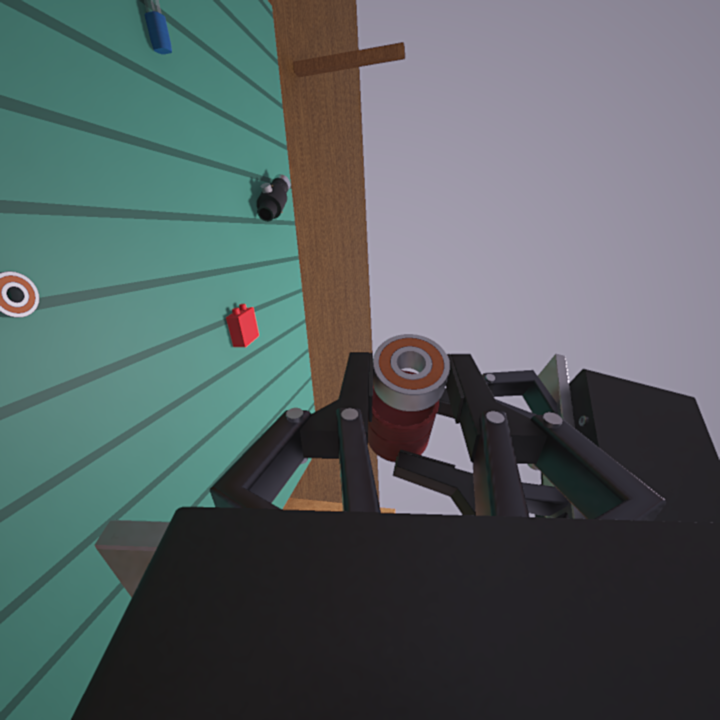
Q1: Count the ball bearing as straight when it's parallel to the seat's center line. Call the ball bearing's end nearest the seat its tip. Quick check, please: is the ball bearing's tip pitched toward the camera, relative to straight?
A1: No

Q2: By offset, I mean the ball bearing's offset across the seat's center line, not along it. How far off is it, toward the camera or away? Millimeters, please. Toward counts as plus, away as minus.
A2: +8.5 mm

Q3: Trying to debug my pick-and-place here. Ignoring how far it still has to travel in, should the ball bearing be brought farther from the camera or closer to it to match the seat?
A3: Farther

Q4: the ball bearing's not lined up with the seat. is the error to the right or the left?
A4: to the right

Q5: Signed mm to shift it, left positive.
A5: 1.2 mm
